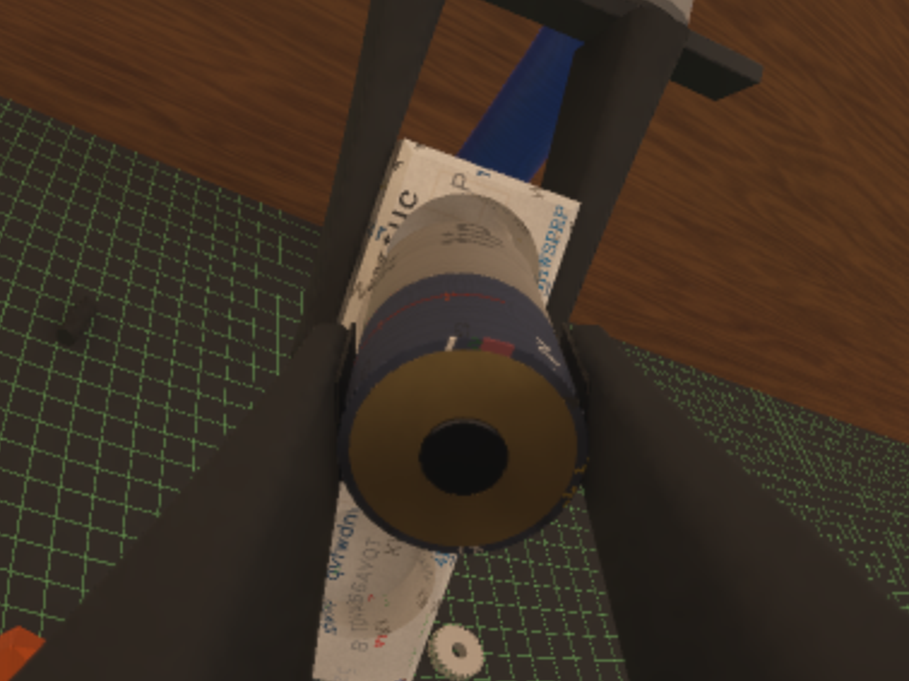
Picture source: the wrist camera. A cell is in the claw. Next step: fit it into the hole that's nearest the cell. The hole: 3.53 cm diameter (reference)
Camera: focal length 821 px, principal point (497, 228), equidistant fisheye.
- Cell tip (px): (454, 301)
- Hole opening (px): (462, 274)
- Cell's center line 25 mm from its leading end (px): (457, 349)
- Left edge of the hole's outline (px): (382, 276)
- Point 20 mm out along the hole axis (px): (485, 286)
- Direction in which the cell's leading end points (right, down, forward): [-0.07, -0.24, 0.97]
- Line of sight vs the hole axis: 14.4°
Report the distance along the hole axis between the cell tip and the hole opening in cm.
Hard to tell when looking along the axis: about 0.60 to 2.50 cm. A side view would help.
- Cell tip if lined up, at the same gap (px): (479, 283)
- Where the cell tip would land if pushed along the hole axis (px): (439, 290)
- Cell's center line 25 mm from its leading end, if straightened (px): (485, 324)
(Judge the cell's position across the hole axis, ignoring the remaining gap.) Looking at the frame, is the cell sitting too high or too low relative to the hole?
Too low
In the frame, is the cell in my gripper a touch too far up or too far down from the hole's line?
down
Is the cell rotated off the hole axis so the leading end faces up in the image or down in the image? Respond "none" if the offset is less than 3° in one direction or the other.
Up
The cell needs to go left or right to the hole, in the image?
Right
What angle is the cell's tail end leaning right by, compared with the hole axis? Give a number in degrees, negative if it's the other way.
-10.9
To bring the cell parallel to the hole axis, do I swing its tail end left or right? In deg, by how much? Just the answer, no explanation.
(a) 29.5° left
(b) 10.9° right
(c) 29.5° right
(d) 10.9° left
b
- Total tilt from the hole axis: 14.9°
